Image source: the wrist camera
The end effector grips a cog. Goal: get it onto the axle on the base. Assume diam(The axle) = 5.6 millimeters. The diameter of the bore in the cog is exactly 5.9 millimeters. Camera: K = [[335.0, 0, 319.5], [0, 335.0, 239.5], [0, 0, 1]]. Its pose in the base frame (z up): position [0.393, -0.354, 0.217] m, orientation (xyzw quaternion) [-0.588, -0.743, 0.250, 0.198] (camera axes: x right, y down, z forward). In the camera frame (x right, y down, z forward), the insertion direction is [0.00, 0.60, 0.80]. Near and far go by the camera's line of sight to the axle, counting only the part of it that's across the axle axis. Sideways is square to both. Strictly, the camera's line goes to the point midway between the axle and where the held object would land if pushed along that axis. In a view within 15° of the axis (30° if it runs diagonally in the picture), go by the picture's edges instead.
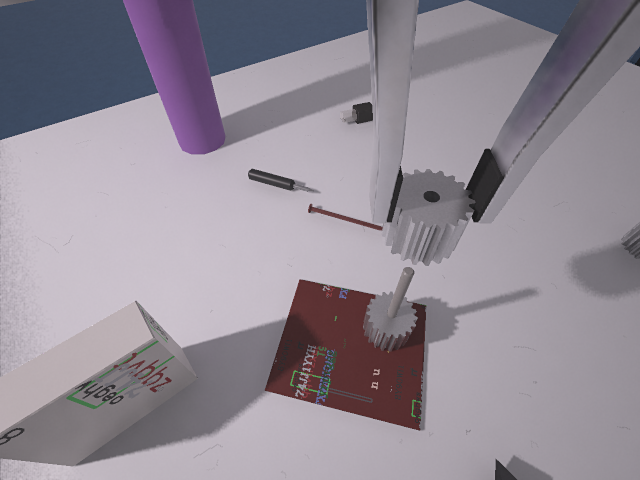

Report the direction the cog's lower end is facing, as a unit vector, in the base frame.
[0.00, 0.02, -1.00]
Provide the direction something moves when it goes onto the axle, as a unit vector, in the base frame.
[0.00, 0.00, -1.00]
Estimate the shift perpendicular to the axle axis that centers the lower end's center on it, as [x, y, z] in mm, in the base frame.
[-1.2, 2.1, 0.0]
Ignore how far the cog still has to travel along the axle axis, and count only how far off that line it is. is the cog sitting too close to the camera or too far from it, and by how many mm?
too close to the camera, 1.6 mm
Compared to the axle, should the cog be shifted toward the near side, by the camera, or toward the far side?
Toward the far side, 1.6 mm.
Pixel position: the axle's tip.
(408, 270)
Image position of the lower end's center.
(418, 235)
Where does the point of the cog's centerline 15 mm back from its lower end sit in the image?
(426, 210)
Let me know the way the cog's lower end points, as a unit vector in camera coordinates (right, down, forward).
[0.02, 0.61, 0.79]
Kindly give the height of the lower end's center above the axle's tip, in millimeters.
28.6
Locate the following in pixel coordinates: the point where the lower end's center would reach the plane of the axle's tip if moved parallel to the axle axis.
(404, 272)
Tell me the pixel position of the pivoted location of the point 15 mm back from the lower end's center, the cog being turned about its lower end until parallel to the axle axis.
(427, 211)
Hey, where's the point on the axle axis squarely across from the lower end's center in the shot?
(423, 234)
